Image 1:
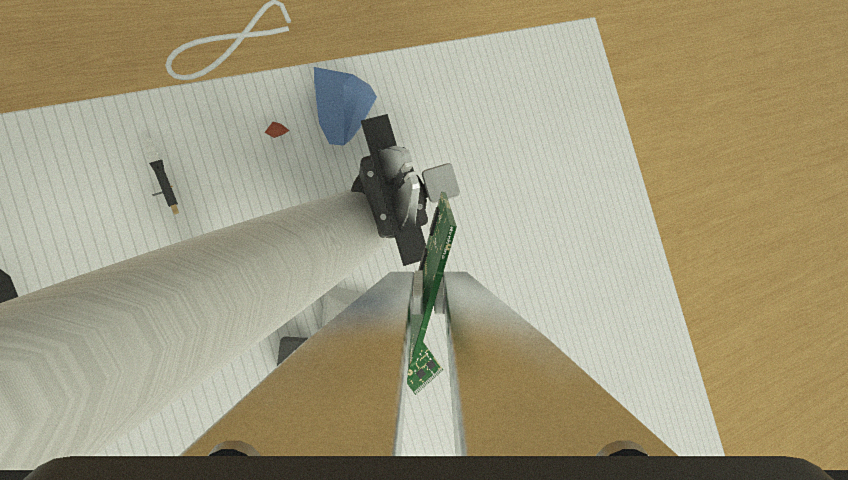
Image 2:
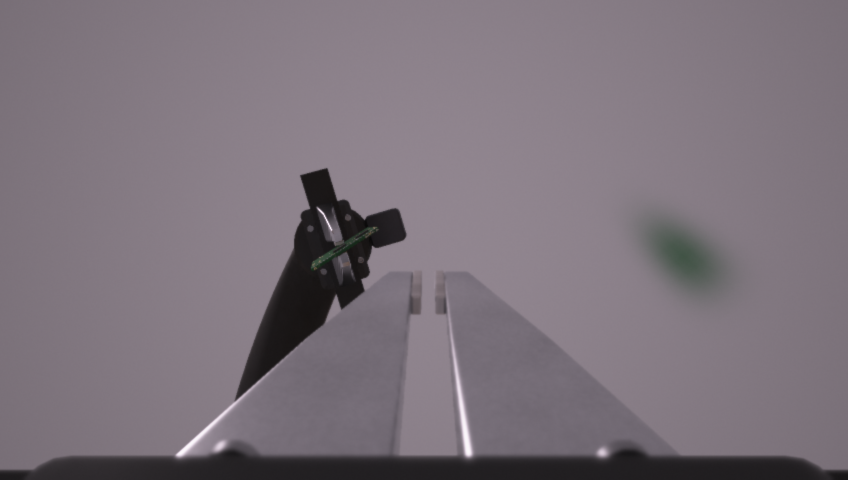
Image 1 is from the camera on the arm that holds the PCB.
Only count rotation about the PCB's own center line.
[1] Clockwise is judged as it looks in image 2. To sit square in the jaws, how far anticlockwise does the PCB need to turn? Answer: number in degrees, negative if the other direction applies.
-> -15
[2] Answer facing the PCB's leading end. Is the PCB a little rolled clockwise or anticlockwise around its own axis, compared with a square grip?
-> Anticlockwise
